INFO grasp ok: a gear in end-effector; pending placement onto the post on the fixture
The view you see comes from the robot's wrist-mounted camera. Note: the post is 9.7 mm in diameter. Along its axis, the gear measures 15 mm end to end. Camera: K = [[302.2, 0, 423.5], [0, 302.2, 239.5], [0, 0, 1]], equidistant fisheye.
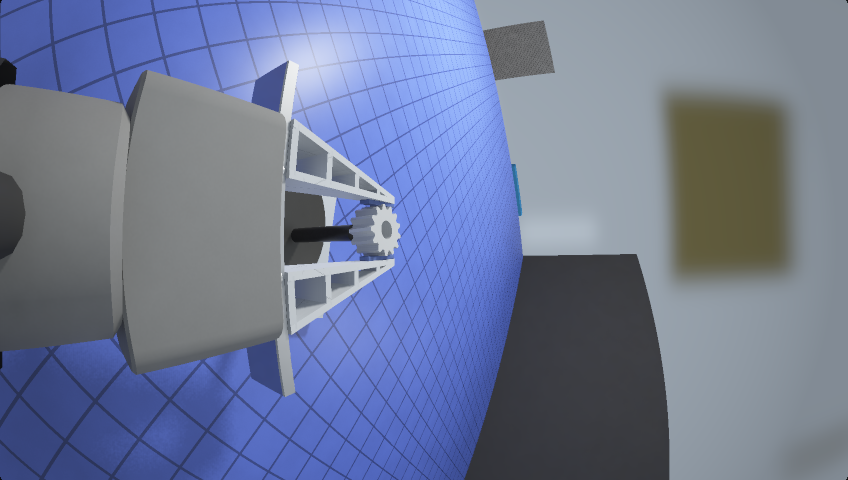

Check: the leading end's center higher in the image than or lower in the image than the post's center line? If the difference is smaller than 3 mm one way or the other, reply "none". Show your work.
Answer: Leading end at (365, 232), post at (352, 232)
Gap along the axis ≈ 9.1 mm
Pushed straight on, it lands at (353, 232)
Its miss has a component of 0.0 px toward the top of the picture
Scale that way ≈ 1.73 px/mm
Offset = 0.0 / 1.73 = 0.0 mm
=> none
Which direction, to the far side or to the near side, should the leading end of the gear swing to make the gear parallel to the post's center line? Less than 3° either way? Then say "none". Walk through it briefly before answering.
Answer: Leading end at (365, 232)
10 mm back along its center line: (379, 230)
If it were straight, that would be at (380, 231)
The difference has a component of 0.2 px to the near side
At about 1.04 px/mm, that's 0.2 / 1.04 = 0.2 mm
Its rear end leans asin(0.2 / 10) = 1° that way, so its leading end points to the far side
=> none
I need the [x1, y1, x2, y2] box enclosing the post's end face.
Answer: [347, 224, 358, 241]
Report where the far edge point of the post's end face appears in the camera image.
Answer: (358, 232)
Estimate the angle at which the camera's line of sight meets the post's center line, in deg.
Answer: 50
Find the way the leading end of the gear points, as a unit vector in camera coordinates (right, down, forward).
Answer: [-0.88, 0.07, 0.46]
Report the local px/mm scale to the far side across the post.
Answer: 1.1
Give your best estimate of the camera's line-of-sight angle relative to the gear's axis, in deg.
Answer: 52
